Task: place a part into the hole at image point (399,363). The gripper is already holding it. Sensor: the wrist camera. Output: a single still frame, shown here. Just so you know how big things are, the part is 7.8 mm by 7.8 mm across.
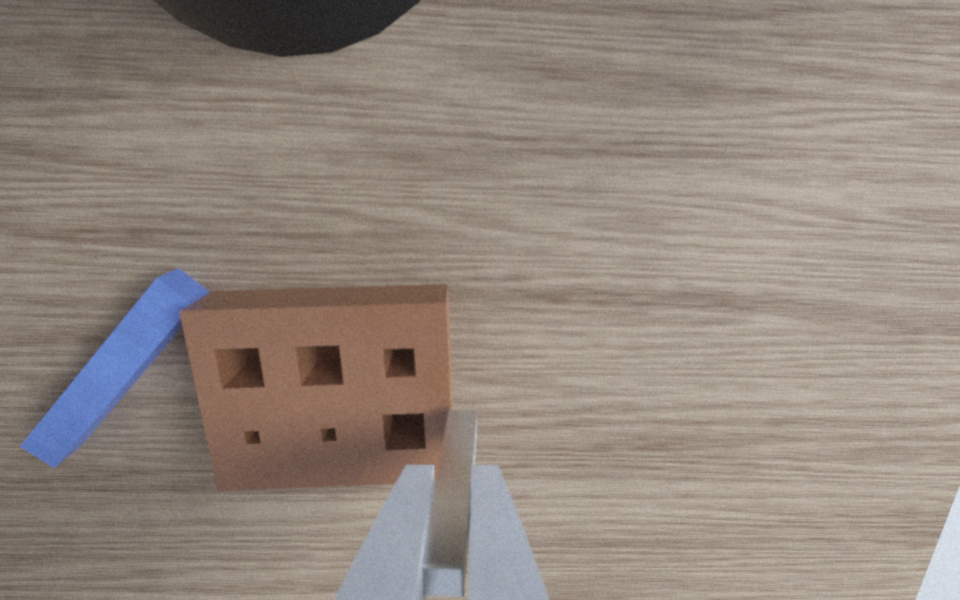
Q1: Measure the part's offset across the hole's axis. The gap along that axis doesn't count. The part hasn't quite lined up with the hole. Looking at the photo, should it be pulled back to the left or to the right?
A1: It should be pulled back to the left.

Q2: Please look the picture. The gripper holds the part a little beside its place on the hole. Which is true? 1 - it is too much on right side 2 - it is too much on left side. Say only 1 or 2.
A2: 1

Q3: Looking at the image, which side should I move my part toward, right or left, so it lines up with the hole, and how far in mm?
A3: Left, 19 mm

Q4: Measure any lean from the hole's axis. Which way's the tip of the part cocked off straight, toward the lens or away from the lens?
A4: Toward

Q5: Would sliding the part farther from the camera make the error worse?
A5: Yes

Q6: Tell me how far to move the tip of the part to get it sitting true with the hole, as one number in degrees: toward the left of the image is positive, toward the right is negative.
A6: 4°

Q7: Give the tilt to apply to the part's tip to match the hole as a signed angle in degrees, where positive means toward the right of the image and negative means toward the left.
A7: -4°

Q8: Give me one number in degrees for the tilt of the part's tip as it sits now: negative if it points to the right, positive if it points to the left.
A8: -4°
